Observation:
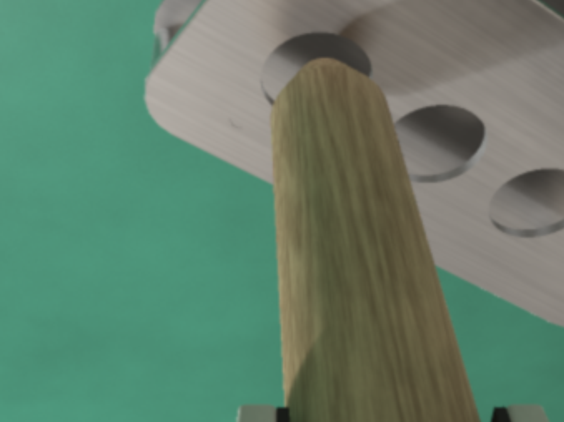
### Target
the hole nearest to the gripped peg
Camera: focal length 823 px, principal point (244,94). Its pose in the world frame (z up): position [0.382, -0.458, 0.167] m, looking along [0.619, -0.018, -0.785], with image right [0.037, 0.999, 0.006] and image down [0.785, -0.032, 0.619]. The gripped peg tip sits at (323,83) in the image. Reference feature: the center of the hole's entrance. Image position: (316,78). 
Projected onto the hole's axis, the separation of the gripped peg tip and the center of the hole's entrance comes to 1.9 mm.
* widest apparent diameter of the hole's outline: 112 px
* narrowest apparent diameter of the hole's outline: 88 px
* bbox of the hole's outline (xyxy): [260, 32, 372, 121]
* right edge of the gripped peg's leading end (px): (352,79)
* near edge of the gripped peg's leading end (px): (320,58)
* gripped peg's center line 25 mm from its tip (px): (335,151)
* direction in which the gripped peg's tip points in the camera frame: [0.00, -0.51, 0.86]
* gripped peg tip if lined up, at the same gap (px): (317,84)
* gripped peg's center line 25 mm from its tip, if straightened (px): (334,165)
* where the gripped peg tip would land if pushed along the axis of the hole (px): (323,78)
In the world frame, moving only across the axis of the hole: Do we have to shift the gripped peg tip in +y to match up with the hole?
no
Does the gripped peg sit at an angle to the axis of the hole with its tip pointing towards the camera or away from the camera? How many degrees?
8° away
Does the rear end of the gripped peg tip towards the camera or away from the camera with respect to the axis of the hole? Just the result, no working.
towards
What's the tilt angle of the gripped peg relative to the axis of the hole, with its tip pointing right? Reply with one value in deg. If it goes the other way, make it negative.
-1
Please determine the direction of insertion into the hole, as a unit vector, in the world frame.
[0.00, 0.00, -1.00]
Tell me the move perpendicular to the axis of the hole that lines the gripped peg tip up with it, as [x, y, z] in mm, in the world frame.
[0.0, -1.4, 0.0]
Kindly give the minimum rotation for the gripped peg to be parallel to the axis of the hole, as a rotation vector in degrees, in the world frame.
[0, 8, 0]
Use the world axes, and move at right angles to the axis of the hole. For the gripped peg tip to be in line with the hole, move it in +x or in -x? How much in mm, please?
0.0 mm
